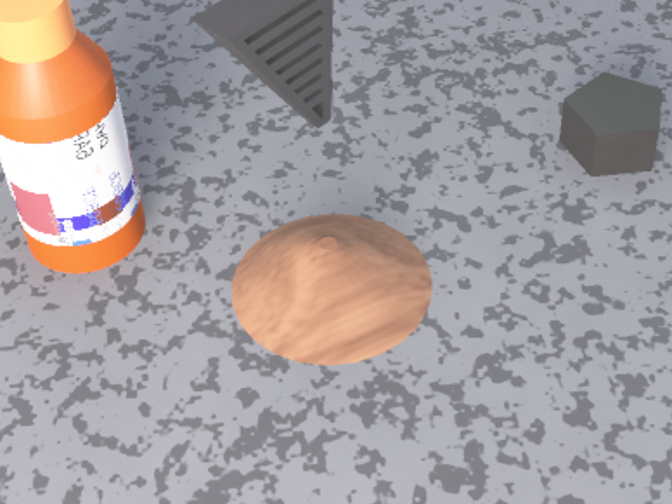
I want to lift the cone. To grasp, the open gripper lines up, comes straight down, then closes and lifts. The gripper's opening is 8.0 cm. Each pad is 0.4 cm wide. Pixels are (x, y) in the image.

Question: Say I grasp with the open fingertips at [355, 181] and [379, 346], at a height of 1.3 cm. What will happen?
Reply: It slips out as the fingers close.
